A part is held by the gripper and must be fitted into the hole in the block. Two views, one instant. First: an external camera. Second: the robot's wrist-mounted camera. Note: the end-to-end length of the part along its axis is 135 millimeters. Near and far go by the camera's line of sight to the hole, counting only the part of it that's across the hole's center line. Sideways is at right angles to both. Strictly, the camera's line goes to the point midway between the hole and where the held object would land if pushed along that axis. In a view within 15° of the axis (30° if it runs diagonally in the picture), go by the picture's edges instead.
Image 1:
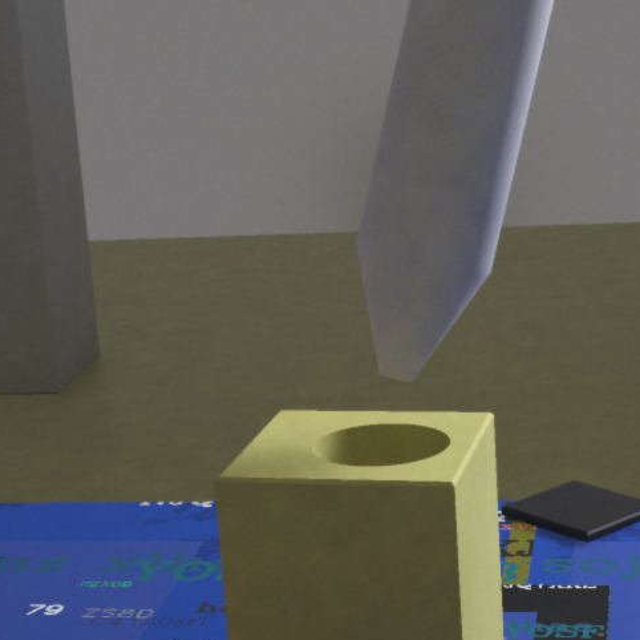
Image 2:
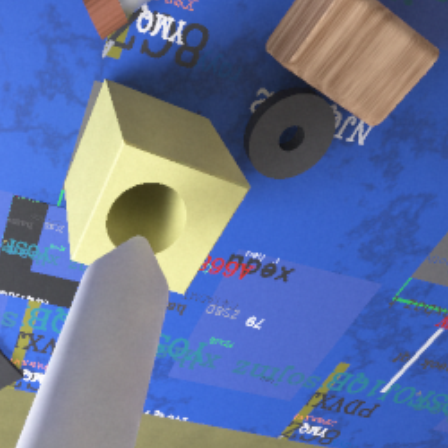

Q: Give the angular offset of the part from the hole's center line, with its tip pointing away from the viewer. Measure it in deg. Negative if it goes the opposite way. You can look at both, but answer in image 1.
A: -8
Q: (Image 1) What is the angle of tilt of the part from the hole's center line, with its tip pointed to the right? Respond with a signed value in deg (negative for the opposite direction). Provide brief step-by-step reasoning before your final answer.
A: Tip at (395, 376)
50 mm back along its center line: (451, 131)
If it were straight, that would be at (381, 128)
The difference has a component of 70.9 px to the right
At about 5.12 px/mm, that's 70.9 / 5.12 = 13.8 mm
Its tail end leans asin(13.8 / 50) = 16° that way, so its tip points to the left
=> -16
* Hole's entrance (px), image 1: (380, 444)
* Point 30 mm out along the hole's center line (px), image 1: (372, 299)
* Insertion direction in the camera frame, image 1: [0.07, 0.97, 0.25]
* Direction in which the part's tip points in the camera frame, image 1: [-0.21, 0.97, 0.12]
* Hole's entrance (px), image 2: (145, 221)
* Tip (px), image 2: (138, 244)
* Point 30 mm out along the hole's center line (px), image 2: (159, 266)
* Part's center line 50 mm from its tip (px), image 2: (107, 346)
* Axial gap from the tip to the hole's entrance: 13.3 mm
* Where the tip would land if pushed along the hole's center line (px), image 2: (134, 225)
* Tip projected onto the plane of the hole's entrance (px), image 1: (399, 440)
